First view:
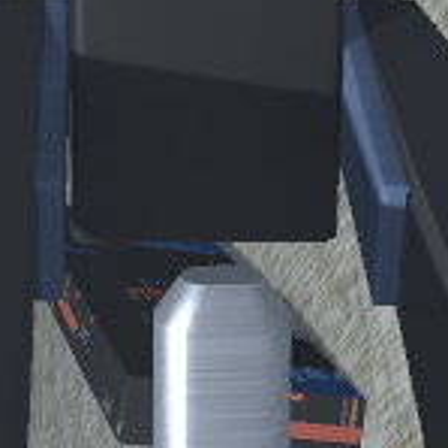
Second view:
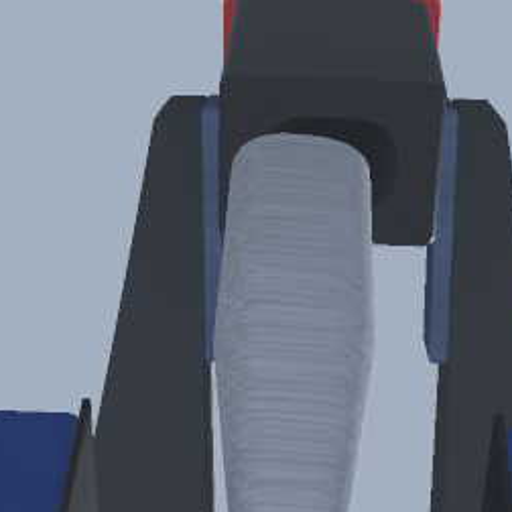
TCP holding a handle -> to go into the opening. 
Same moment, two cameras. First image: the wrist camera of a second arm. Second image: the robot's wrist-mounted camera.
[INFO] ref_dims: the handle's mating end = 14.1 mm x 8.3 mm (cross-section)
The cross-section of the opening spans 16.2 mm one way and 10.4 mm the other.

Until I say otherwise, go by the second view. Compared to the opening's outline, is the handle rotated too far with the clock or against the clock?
with
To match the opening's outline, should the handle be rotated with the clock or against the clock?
against
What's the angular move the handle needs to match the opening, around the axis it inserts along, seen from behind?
3 degrees counterclockwise
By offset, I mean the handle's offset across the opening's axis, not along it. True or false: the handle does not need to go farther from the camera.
False
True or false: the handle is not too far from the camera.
True
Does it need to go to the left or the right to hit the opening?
right
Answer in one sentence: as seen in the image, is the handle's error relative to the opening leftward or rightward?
Its error is leftward.
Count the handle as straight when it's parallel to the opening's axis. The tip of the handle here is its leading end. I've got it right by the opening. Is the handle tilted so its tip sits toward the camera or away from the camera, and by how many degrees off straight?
Tip toward the camera, 9°
